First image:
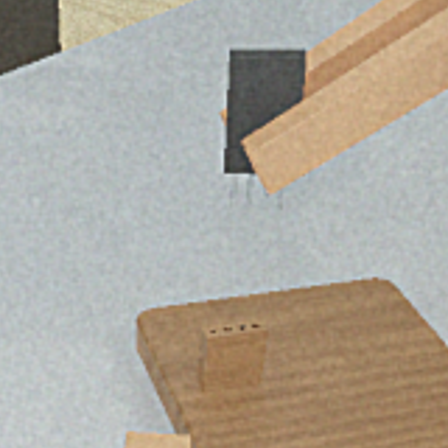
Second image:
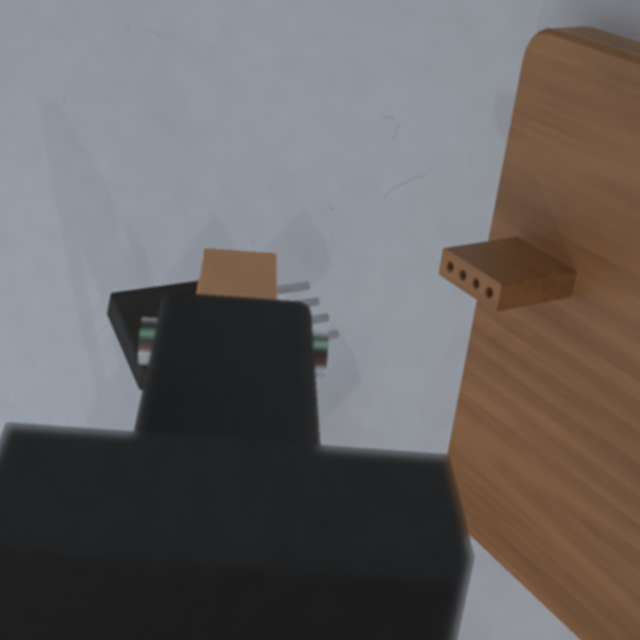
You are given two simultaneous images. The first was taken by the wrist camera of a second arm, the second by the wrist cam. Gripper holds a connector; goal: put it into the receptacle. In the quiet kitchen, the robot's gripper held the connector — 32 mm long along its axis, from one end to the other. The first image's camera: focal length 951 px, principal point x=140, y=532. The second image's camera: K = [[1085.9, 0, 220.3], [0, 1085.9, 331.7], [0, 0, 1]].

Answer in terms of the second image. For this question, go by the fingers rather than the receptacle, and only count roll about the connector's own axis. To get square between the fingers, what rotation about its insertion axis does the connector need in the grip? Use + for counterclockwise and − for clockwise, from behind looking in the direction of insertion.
20°
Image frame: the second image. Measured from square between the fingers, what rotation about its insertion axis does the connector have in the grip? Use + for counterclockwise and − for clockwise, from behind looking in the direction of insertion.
-20°
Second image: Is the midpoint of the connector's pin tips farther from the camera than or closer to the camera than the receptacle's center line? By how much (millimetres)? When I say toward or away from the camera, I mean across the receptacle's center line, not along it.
2.4 mm closer
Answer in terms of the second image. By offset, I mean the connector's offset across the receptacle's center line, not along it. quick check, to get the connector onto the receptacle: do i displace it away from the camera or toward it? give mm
away from the camera, 2.4 mm
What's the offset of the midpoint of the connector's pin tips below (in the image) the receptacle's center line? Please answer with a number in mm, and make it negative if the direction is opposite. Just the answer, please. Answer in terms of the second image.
0.7
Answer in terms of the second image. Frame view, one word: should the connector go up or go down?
up
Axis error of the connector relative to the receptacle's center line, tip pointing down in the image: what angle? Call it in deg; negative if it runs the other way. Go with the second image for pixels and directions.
1
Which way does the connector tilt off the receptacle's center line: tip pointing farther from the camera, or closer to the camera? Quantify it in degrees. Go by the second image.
2 degrees closer
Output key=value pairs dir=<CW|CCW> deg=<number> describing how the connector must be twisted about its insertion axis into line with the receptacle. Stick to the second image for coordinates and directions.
dir=CCW deg=20
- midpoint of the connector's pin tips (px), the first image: x=256, y=207
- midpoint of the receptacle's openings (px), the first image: x=234, y=328
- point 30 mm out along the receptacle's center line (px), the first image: x=246, y=210
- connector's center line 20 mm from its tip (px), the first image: x=263, y=115
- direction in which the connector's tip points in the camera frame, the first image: [0.02, 0.69, 0.72]
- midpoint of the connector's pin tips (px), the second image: x=322, y=309
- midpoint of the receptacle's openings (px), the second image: x=468, y=279
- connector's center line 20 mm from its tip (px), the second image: x=202, y=328
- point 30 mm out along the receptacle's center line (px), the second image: x=314, y=305
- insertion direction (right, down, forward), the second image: [0.89, -0.16, 0.42]
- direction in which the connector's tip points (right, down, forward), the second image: [0.91, -0.15, 0.39]
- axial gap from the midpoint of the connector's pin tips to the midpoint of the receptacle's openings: 30.1 mm
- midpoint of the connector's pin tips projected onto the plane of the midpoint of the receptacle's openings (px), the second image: x=478, y=281
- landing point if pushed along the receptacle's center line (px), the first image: x=243, y=325
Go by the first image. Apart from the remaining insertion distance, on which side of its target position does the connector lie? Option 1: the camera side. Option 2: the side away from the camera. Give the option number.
2
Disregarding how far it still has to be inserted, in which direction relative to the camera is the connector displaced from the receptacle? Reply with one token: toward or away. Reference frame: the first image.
away
